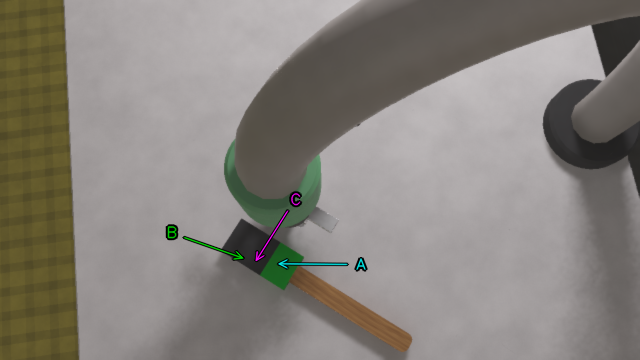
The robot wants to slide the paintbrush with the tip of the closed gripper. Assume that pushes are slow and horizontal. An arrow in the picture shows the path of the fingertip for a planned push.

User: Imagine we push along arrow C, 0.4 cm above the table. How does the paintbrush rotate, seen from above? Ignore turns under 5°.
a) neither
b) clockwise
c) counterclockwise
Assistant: c
